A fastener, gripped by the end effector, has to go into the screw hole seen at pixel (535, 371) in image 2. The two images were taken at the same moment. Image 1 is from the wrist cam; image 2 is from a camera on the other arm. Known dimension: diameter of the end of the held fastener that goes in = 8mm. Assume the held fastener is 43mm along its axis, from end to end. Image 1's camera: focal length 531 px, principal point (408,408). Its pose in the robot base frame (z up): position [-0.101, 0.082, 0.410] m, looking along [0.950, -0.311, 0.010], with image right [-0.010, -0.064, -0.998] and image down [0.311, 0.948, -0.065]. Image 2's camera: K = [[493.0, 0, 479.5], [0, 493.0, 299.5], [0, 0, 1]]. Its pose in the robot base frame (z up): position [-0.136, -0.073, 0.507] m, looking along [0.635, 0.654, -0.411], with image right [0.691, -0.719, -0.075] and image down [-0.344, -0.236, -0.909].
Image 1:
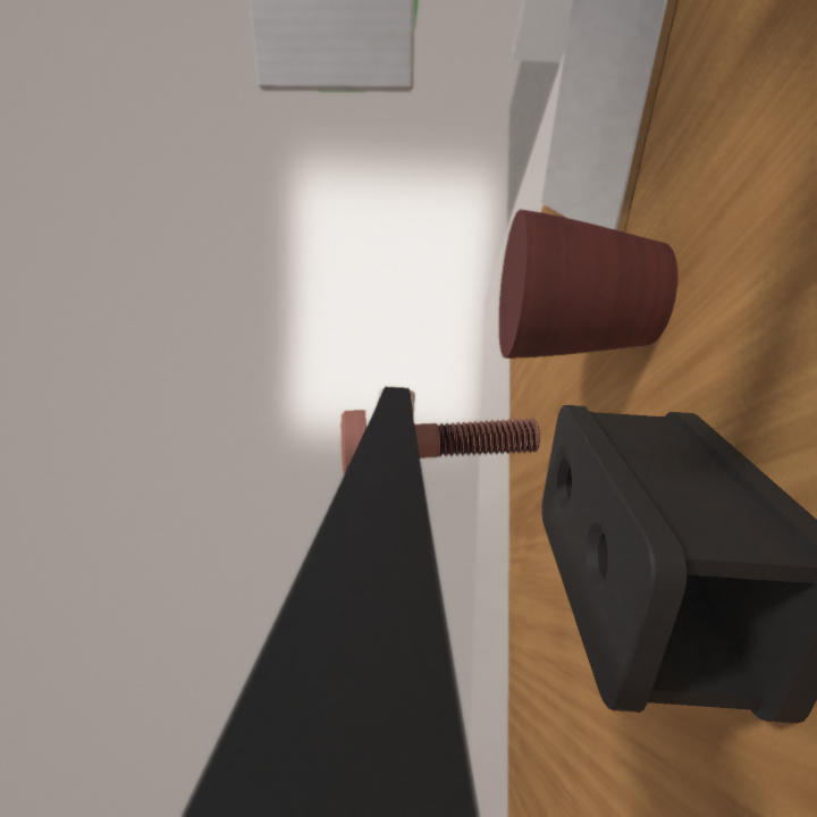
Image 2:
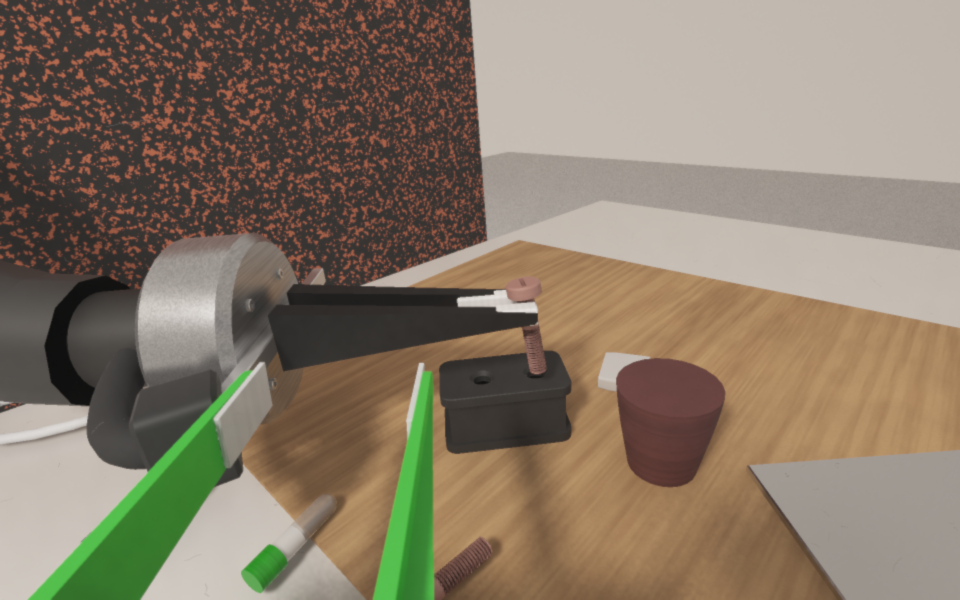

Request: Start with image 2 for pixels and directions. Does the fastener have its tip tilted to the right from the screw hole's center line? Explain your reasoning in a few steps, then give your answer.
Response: Tip at (538,369)
30 mm back along its center line: (527,310)
If it were straight, that would be at (536,311)
The difference has a component of 9.0 px to the left
At about 2.31 px/mm, that's 9.0 / 2.31 = 3.9 mm
Its rear end leans asin(3.9 / 30) = 7° that way, so its tip points to the right
Answer: Yes
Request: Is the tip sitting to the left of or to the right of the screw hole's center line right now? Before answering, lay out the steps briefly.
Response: Tip at (538,369), screw hole at (535,371)
Gap along the axis ≈ 8.8 mm
Pushed straight in, it lands at (538,386)
Its miss has a component of 3.0 px to the right
Scale that way ≈ 2.11 px/mm
Offset = 3.0 / 2.11 = 1.4 mm
Answer: Right
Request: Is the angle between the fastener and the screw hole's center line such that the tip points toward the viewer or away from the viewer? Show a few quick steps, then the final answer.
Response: Tip at (538,369)
30 mm back along its center line: (527,310)
If it were straight, that would be at (536,311)
The difference has a component of 1.4 px away from the viewer
At about 1.0 px/mm, that's 1.4 / 1.0 = 1.4 mm
Its rear end leans asin(1.4 / 30) = 3° that way, so its tip points toward the viewer
Answer: Toward
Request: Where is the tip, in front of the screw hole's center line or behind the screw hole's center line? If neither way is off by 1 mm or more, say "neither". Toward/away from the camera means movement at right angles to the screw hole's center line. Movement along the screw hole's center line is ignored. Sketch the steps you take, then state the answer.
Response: Image 2: tip at (538,369), screw hole at (535,371)
Image 1: tip at (534,435), screw hole at (563,483)
Let g be the gap along the axis, d the offset away from image 2's camera, and s the offset to the right in image 2
s ≈ 1.4 mm
In image 2 it looks 0.8 mm out along the axis: 0.84 g + 0.54 d = 0.8
In image 1 it looks -10.4 mm across the axis (down is positive): 0.77 d - 0.64 s = -10.4
Solving: g = 8.9 mm, d = -12.3 mm
Answer: In front
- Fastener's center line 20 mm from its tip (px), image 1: (447,439)
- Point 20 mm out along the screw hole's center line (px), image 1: (479,477)
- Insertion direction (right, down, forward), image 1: [1.00, 0.06, -0.01]
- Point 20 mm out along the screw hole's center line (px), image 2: (534,335)
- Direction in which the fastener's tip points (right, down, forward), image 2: [0.20, 0.92, 0.35]
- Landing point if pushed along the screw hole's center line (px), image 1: (573,437)
